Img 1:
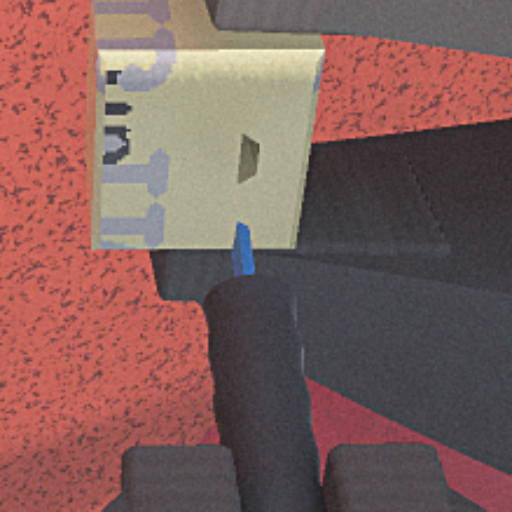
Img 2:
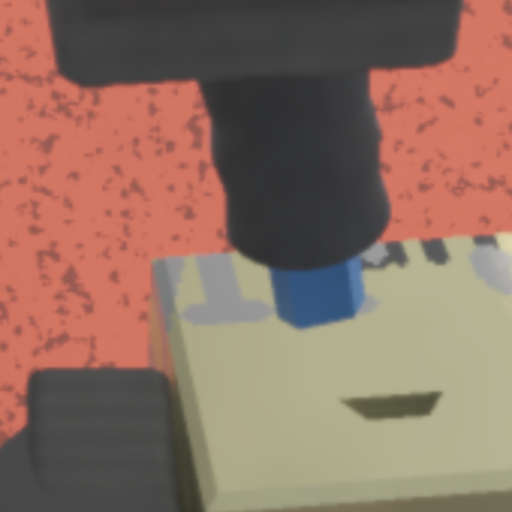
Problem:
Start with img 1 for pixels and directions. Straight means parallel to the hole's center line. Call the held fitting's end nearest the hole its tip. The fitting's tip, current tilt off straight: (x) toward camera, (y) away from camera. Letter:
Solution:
x

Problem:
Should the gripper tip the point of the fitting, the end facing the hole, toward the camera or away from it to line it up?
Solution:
Away from it

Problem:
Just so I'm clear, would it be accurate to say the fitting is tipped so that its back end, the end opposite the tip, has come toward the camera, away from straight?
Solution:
No

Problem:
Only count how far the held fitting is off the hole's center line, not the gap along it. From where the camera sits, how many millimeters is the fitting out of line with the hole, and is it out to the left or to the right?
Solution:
2.1 mm, to the left

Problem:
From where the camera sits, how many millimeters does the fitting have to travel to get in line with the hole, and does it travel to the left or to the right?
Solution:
2.1 mm, to the right

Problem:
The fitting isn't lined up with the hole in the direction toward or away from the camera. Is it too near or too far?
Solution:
Too far

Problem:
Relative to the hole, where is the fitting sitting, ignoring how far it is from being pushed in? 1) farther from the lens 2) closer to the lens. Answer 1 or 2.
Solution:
1

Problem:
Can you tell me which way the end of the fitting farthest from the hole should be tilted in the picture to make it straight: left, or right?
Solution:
Right

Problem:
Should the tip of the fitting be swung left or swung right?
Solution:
It should be swung left.

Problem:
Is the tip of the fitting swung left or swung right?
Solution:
It's swung right.
